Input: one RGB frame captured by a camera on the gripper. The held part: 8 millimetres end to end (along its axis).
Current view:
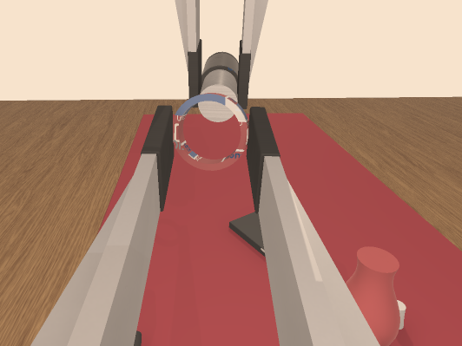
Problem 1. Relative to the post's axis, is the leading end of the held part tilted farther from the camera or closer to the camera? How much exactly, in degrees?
12° farther
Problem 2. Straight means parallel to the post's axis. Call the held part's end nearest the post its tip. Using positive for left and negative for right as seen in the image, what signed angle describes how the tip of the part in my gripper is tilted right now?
-10°
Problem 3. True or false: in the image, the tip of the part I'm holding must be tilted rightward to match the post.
False
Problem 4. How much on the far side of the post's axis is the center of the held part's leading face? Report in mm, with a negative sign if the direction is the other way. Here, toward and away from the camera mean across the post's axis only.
-10
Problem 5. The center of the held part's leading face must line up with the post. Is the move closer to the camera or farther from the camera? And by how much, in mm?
10 mm farther
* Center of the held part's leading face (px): (212, 129)
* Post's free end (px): (217, 103)
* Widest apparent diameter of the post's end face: 40 px
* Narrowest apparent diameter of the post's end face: 37 px
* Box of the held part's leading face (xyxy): [176, 92, 249, 165]
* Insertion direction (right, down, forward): [0.07, -0.39, 0.92]
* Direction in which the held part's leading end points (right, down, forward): [0.22, -0.16, 0.96]
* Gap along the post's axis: 66 mm
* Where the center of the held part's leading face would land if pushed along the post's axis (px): (218, 88)
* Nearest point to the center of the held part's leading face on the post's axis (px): (212, 150)
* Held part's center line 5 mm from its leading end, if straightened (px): (211, 134)
